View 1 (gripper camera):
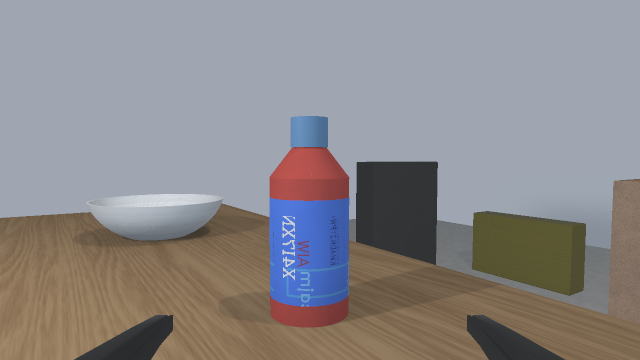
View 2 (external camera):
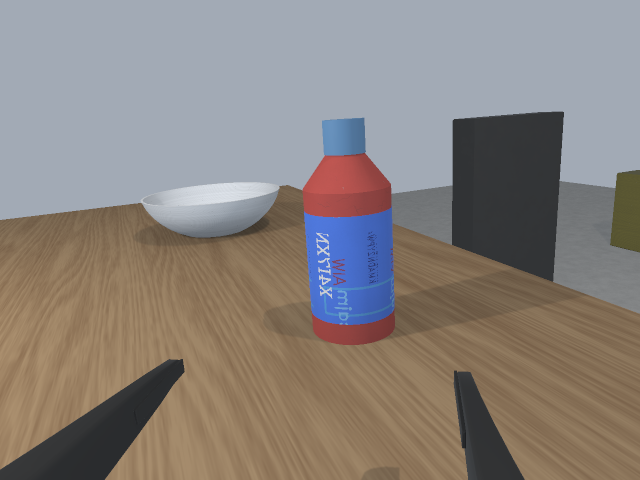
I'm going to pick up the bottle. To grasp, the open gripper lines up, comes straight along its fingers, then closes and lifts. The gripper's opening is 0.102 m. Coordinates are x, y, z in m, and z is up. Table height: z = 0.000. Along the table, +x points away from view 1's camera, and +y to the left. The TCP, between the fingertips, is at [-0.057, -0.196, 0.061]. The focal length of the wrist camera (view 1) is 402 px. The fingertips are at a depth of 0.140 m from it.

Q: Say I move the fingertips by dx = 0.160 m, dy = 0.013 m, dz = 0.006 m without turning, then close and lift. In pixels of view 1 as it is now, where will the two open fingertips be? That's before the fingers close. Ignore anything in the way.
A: [234, 225] and [371, 225]

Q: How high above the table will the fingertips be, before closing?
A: 0.068 m

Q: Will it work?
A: Yes
